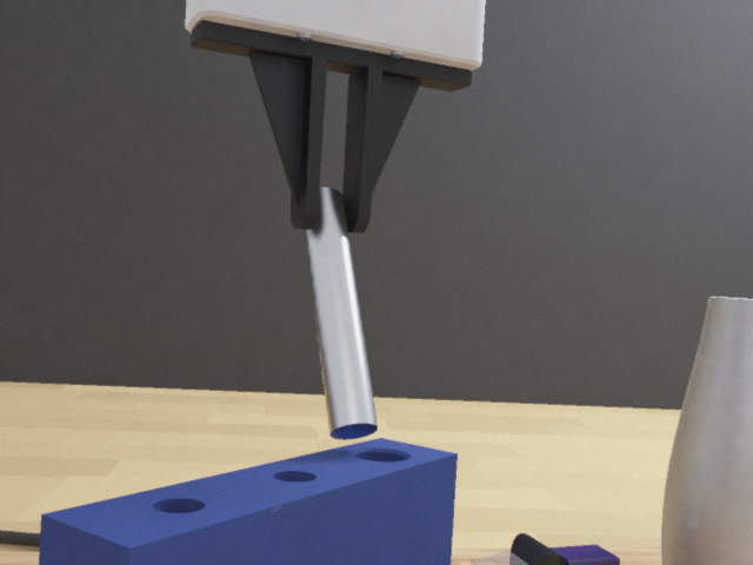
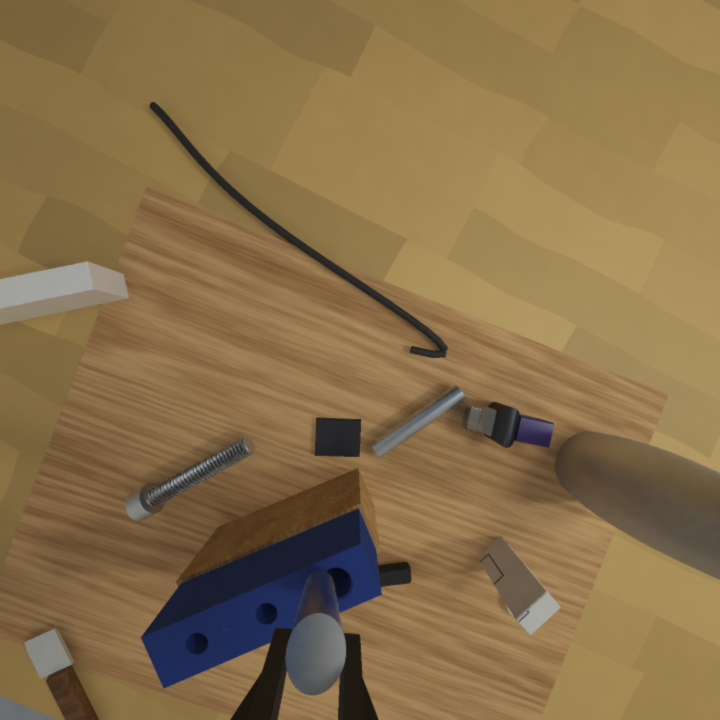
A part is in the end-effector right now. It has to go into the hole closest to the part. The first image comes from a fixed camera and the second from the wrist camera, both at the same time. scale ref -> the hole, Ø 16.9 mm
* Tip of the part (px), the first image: [353, 431]
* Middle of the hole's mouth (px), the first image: [380, 454]
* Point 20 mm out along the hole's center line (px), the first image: [384, 390]
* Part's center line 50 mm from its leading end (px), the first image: [334, 290]
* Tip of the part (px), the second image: [319, 588]
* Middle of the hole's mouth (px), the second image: [335, 584]
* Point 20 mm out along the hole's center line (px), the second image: [333, 618]
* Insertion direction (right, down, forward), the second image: [-0.03, -0.02, 1.00]
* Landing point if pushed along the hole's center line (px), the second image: [320, 577]
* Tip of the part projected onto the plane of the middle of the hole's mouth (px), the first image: [352, 453]

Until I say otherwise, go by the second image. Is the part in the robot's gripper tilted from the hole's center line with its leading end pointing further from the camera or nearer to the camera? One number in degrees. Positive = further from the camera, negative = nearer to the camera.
32

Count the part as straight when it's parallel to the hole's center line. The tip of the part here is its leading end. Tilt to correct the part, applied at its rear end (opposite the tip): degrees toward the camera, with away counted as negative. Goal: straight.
-32°

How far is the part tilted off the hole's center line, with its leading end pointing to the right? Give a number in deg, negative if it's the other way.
-2

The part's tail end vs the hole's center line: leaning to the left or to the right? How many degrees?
Right, 2 deg

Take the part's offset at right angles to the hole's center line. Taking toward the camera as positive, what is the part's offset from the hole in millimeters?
3.0 mm

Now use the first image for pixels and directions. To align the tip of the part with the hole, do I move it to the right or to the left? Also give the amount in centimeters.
Right, 0.87 cm

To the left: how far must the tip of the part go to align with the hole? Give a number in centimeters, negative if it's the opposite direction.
-0.87

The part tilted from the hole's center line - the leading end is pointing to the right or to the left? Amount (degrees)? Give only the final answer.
Right, 11 deg

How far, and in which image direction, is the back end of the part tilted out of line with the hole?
11° to the left
